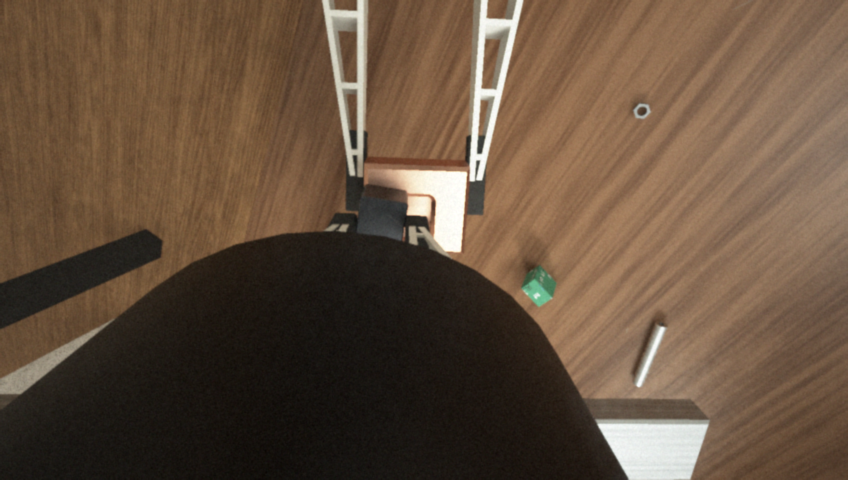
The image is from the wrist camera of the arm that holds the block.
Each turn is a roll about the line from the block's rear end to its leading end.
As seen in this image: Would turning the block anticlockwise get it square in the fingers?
yes
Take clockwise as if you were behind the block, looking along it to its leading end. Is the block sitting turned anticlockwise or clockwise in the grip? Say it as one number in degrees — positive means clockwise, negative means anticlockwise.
8
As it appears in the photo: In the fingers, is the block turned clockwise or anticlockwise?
clockwise
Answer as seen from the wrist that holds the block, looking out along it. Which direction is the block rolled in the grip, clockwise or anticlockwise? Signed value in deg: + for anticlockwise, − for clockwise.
-8
